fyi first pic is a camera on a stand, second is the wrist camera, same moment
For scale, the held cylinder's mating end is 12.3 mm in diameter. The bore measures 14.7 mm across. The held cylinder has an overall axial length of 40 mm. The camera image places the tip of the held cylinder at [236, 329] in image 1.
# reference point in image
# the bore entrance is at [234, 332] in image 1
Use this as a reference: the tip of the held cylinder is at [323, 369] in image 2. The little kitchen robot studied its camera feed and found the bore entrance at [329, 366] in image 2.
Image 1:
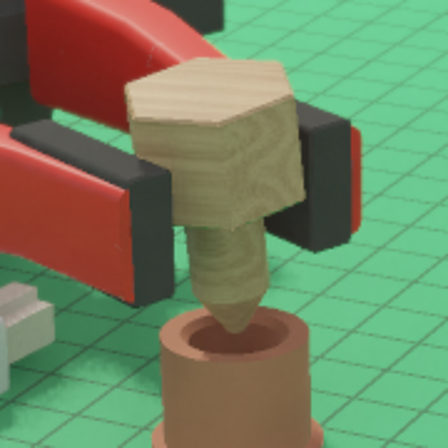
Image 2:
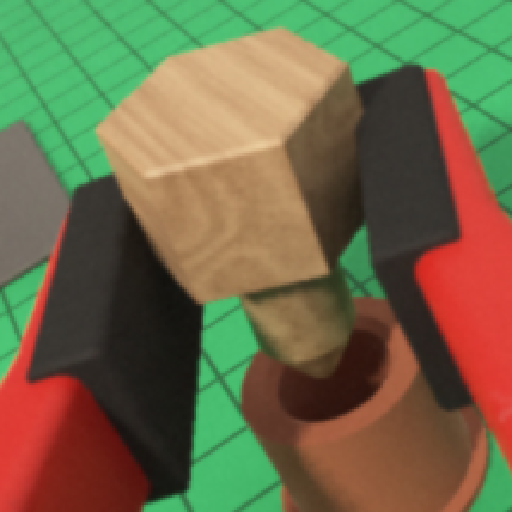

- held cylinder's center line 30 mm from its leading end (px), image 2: [246, 168]
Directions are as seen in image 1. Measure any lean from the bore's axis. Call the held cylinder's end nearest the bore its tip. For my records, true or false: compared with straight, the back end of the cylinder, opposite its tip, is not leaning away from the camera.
True
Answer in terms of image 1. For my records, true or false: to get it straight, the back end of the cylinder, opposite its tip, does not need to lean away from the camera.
False
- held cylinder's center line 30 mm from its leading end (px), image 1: [215, 149]
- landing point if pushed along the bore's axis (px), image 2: [324, 371]
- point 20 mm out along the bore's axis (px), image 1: [231, 211]
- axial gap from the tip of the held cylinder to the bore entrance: 0.3 mm
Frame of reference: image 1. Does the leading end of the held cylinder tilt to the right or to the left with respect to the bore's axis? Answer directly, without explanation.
right
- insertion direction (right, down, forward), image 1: [0.02, 0.86, 0.51]
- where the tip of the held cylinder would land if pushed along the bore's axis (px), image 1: [236, 330]
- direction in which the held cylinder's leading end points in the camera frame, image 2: [0.30, 0.84, 0.46]
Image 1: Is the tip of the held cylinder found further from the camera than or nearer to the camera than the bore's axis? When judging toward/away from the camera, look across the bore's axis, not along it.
further
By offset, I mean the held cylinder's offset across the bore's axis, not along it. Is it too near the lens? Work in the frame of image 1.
No
